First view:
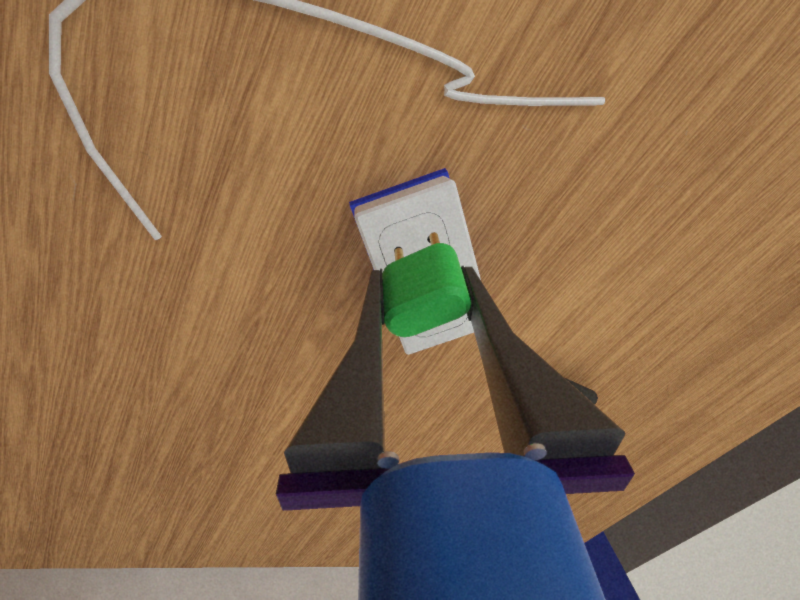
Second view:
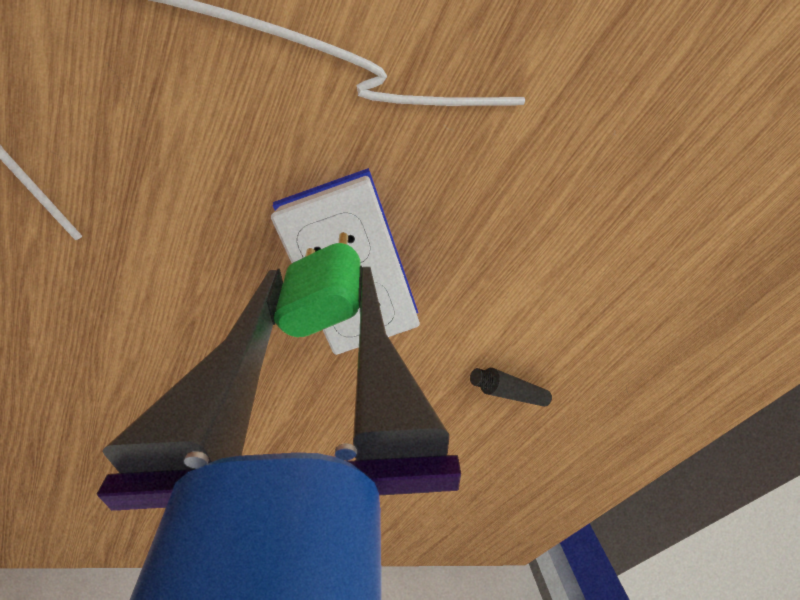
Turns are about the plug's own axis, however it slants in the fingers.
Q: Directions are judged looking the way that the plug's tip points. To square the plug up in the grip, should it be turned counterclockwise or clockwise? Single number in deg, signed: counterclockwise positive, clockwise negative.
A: -25.8
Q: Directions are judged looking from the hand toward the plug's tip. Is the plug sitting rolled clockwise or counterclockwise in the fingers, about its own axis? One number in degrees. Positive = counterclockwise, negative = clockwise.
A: 25.8
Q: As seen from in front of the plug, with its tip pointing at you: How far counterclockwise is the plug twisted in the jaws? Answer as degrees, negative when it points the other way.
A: -25.8
